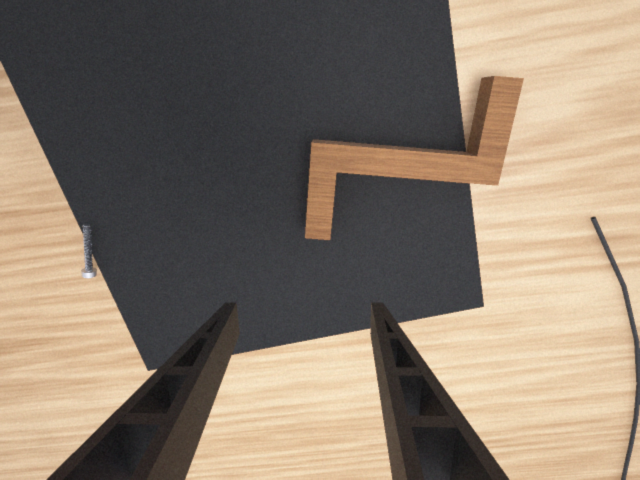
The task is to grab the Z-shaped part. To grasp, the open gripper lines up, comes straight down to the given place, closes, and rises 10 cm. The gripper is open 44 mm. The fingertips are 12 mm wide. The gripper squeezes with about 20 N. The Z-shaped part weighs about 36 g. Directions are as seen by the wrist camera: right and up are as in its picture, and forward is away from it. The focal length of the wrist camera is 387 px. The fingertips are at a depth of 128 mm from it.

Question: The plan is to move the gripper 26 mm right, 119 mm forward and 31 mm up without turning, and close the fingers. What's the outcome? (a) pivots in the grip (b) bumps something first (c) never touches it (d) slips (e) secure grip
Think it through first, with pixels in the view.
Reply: Open fingertips: (317, 232) and (386, 231)
Their height above the table: 12 mm
Way in: a finger hits the Z-shaped part at (311, 226).
Answer: b

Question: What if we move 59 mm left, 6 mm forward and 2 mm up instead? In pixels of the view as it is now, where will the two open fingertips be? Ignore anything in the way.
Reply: (72, 310) and (196, 310)

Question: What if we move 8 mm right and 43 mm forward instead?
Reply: (275, 298) and (374, 298)
